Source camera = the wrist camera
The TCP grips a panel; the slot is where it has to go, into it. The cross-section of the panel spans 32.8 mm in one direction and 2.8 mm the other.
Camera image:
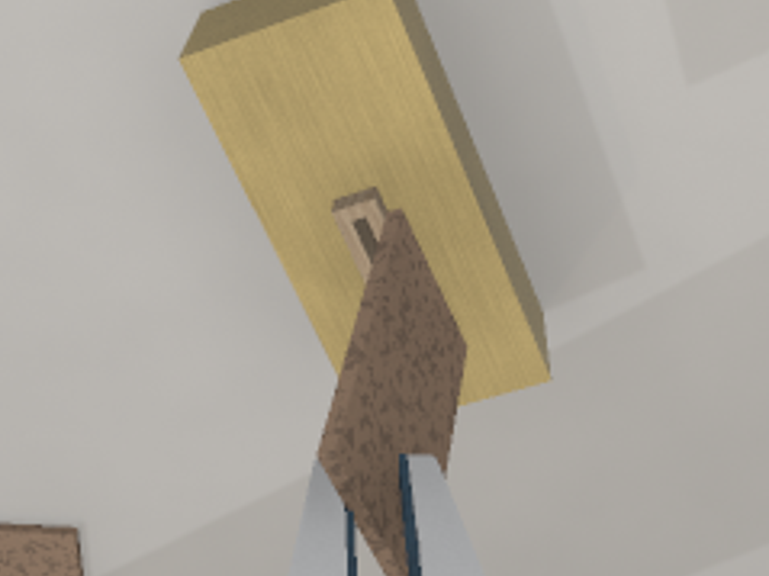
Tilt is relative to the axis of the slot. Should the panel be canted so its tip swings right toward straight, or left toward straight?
Left
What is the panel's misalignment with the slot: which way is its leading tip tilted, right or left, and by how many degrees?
Right, 7 degrees
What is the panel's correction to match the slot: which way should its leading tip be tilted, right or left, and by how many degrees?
Left, 7 degrees
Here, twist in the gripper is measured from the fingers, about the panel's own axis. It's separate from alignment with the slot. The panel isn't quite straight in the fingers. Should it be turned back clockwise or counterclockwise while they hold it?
It should be turned back clockwise, 24 degrees.
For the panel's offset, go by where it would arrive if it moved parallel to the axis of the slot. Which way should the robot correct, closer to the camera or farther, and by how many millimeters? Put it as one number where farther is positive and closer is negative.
+18.0 mm
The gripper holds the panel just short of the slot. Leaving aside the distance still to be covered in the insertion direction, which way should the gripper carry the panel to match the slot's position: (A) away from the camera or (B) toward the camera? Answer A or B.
A
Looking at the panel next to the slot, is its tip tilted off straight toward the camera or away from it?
Its tip is tilted off toward the camera.
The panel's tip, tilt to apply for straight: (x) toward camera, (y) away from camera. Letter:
y
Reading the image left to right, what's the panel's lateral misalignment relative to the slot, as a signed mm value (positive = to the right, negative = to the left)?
+7.5 mm
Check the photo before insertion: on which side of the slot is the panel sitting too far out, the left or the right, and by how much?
The right, 7.5 mm
